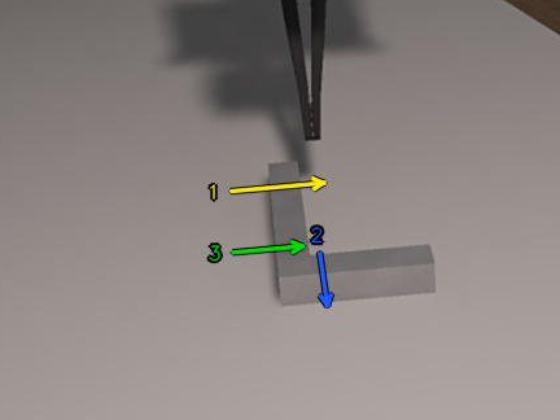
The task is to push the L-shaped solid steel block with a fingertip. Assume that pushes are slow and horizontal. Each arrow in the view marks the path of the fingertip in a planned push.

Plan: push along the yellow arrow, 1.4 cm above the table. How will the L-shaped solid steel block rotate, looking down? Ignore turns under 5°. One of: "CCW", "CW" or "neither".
CW
